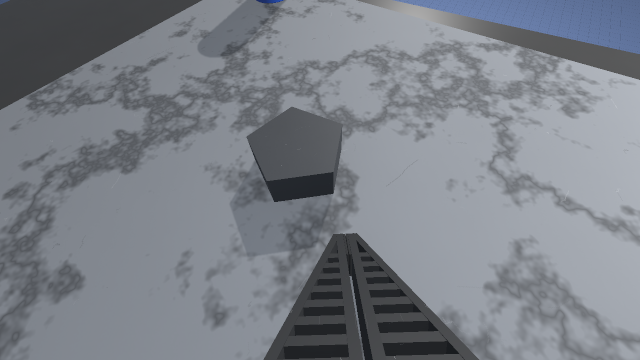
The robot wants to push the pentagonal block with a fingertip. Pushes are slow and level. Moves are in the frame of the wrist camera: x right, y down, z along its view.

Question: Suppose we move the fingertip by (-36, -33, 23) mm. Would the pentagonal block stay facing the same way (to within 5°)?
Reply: No.

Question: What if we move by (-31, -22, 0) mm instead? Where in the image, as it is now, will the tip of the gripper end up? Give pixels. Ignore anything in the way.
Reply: (274, 193)

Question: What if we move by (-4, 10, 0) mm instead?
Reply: (336, 265)

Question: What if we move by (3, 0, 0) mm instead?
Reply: (352, 243)

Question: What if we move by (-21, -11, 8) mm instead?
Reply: (298, 216)

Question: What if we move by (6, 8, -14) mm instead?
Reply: (364, 270)
